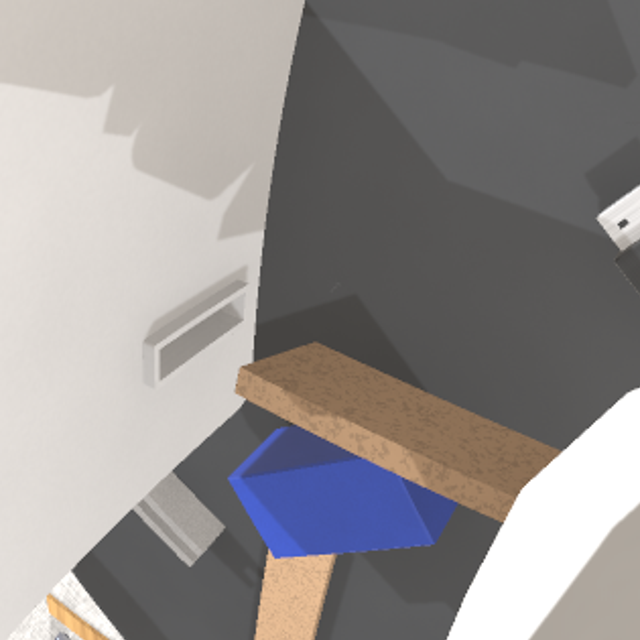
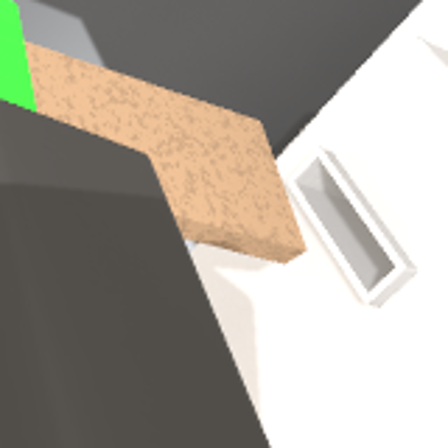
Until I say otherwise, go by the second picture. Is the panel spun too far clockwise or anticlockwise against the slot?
clockwise
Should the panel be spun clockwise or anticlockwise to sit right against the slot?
anticlockwise
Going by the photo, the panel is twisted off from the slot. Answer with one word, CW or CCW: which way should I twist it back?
CCW
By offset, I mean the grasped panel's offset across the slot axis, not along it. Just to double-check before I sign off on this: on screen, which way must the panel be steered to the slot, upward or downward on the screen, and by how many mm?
Downward, 1 mm
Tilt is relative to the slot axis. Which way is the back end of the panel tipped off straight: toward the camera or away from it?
The back end is tipped toward the camera.
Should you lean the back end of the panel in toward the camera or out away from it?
away
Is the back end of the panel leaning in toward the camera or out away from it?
toward
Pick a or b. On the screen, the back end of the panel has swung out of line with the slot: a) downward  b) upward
a
